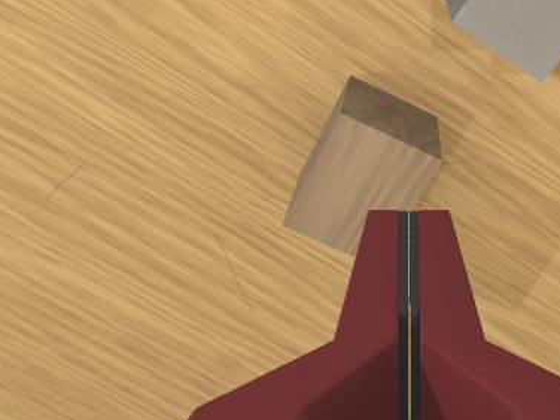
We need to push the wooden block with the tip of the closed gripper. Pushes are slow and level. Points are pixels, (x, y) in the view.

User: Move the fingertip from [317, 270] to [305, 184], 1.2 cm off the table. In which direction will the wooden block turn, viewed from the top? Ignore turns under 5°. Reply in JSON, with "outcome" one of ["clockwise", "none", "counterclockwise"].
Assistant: {"outcome": "clockwise"}
